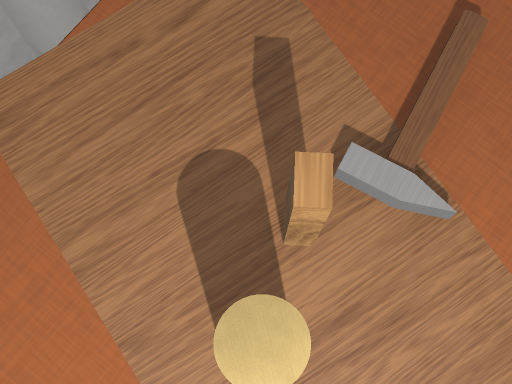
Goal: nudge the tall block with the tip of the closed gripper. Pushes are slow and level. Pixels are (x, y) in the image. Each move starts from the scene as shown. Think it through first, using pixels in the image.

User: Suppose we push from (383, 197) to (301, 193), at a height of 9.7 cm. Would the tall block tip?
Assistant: Center of mass: (305, 204)
The push is 9.7 cm up, and the edge of the base is 1.1 cm past the center of mass.
Tipping takes table friction over about 0.1, and most tables have more.
Answer: Yes.

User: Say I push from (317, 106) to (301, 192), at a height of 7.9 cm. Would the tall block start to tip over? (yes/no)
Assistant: Center of mass: (305, 204)
The push is 7.9 cm up, and the edge of the base is 1.7 cm past the center of mass.
Tipping takes table friction over about 0.2, and most tables have more.
Answer: yes
